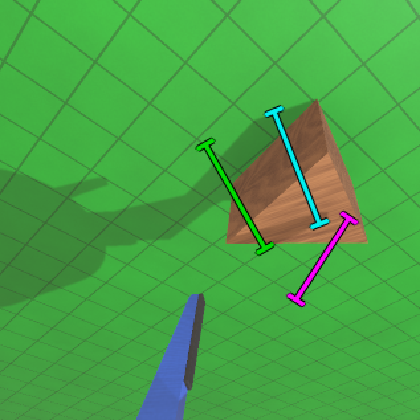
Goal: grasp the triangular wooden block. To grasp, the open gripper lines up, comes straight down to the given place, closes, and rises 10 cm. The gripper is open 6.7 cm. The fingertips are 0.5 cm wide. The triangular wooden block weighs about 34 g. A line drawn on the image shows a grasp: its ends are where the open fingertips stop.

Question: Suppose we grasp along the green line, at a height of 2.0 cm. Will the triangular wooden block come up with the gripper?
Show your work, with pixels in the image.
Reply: Open fingertips: (205, 144) and (265, 248)
Way in: clear.
The fingers overlap it by 2.1 cm from their tips.
Width at the pads: 0.6 cm
Once gripped, the pads press on it about 25° from head-on.
Weight: about 34 g
Center of mass: (302, 184), 3.1 cm horizontally from the middle of where it's gripped
The pads can hold that.
Answer: Yes
